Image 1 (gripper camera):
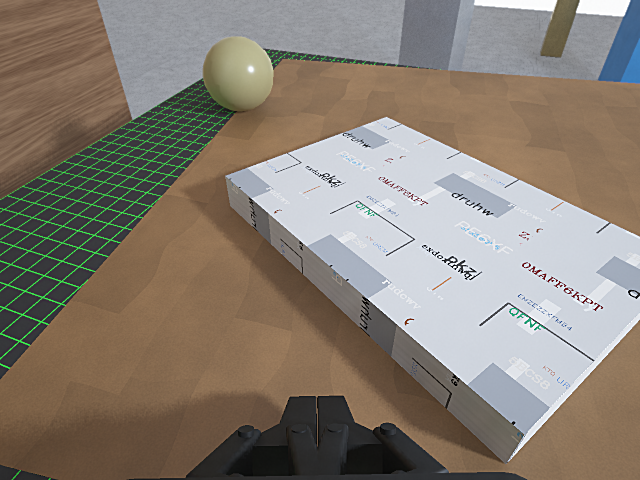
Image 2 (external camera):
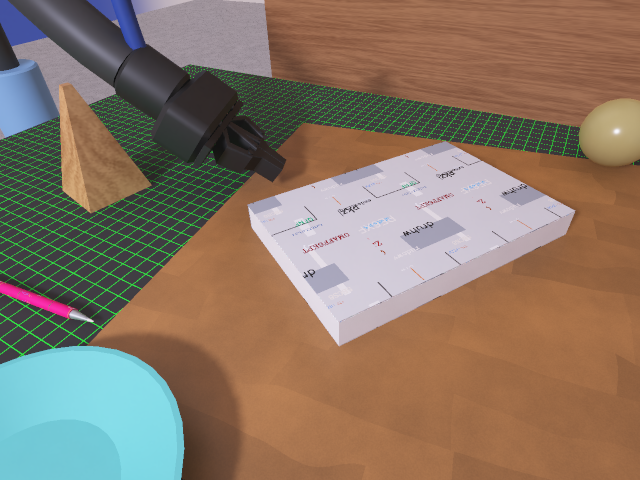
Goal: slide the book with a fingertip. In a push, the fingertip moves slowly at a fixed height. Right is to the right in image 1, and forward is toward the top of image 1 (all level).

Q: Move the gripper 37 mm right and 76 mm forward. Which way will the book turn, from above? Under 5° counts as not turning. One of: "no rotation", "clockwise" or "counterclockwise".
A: no rotation

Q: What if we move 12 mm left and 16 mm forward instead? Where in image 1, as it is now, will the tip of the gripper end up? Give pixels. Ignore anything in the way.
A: (286, 379)
